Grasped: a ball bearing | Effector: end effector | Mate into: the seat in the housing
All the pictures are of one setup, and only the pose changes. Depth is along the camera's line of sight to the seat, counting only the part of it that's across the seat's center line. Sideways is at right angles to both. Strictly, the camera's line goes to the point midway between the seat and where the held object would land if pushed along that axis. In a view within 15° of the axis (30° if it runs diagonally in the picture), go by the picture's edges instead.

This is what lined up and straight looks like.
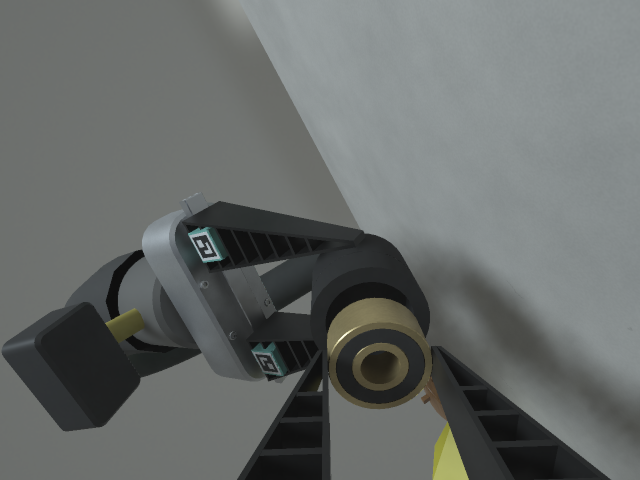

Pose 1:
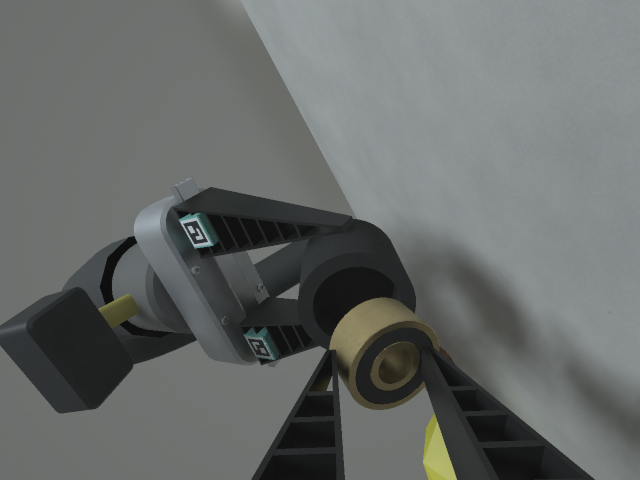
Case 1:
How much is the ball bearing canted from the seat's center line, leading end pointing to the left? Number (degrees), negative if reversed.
20

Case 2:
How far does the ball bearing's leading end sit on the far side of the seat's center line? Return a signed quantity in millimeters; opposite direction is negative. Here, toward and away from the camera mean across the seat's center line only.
5

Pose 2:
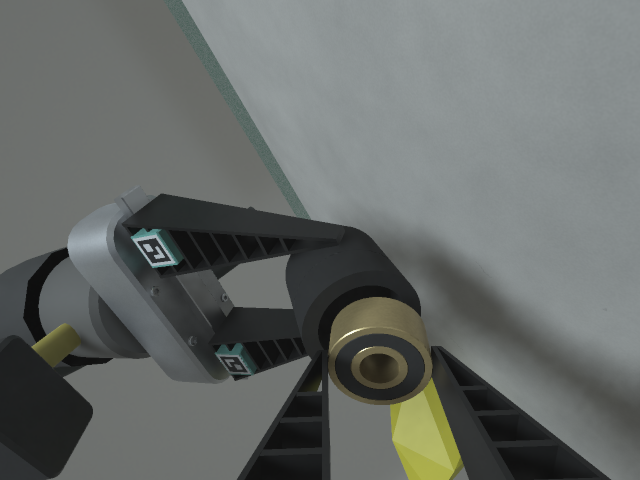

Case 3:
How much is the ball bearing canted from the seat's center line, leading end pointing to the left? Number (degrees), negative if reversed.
-18

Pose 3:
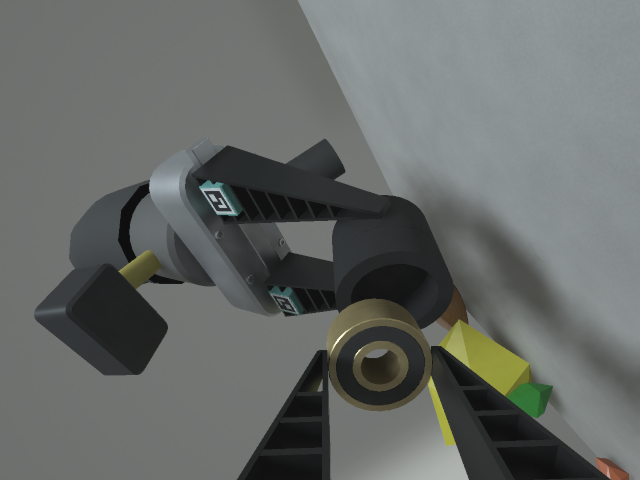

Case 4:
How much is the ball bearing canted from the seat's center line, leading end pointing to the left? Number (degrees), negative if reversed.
5

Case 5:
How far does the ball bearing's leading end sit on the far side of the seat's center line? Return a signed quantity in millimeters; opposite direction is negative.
0

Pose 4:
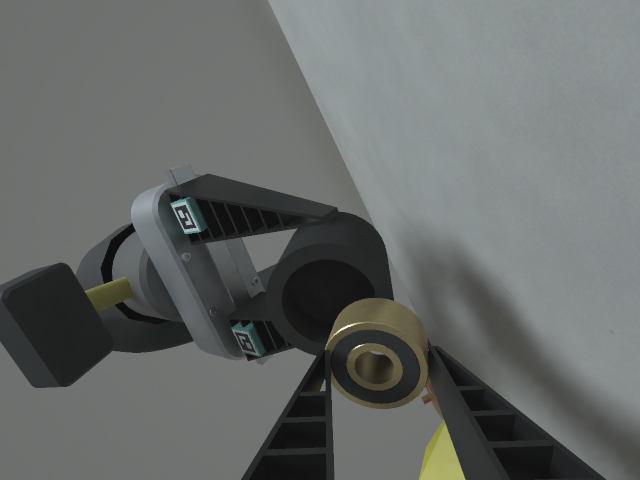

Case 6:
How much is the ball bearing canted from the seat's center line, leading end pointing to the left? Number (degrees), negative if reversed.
-7

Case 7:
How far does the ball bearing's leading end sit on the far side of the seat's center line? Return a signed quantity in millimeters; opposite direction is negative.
10

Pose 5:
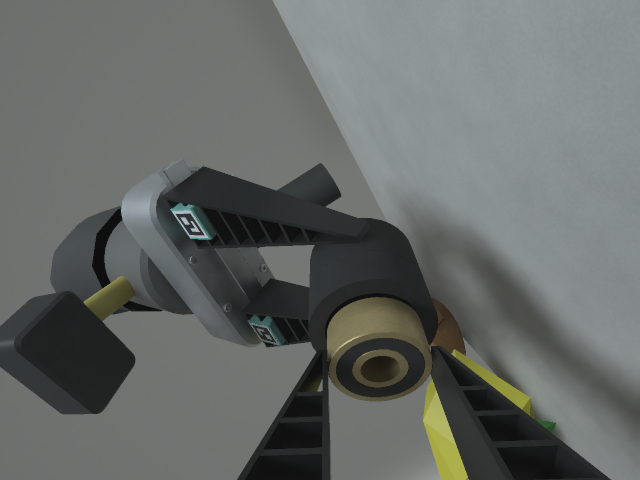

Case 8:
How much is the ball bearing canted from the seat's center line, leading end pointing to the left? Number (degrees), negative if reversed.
0

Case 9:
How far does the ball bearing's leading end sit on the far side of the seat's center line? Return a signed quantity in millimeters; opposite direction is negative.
0

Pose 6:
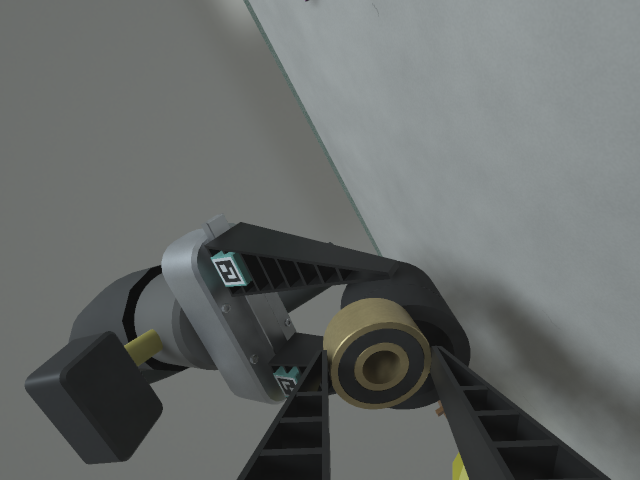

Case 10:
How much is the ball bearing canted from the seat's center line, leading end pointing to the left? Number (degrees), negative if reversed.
8

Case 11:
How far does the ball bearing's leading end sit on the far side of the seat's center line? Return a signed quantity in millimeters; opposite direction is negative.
-14
